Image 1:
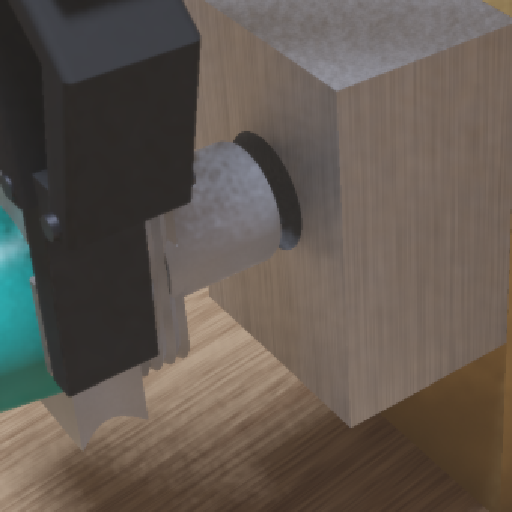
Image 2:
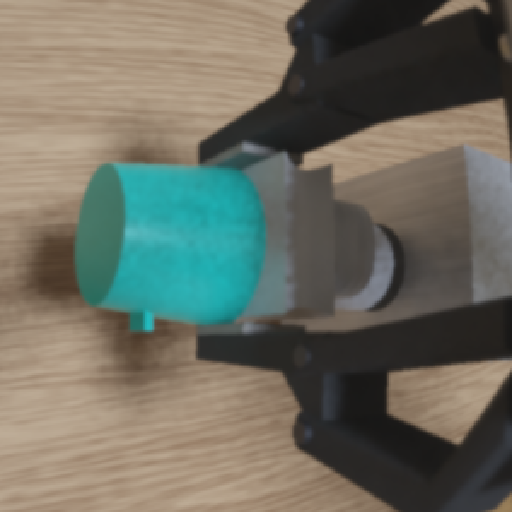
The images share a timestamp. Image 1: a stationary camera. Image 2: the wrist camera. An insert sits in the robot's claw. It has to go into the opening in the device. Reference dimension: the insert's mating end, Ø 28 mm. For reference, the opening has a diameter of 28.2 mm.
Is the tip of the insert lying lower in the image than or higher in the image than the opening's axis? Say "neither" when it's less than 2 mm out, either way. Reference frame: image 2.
neither
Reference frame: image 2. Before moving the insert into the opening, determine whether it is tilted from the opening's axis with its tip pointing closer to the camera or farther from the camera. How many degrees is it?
0 degrees
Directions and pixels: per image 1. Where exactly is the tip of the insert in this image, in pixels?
[247, 198]
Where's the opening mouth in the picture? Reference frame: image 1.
[265, 191]
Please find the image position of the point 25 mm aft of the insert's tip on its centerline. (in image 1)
[145, 241]
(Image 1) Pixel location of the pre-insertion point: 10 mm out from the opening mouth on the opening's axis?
[226, 207]
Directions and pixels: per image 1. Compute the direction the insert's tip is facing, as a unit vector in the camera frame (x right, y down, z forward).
[0.77, -0.34, 0.54]
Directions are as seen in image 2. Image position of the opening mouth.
[372, 267]
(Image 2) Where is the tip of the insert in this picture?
[362, 266]
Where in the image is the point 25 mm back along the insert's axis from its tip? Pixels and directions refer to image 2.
[301, 257]
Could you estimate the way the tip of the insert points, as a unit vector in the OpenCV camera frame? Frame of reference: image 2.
[0.90, 0.05, 0.43]
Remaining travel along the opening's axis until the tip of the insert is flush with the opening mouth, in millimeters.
5 mm
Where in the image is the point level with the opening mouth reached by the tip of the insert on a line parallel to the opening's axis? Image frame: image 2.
[372, 267]
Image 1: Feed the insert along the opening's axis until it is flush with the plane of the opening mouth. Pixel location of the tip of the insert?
[265, 191]
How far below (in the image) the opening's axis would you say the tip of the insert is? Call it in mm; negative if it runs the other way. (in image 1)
0
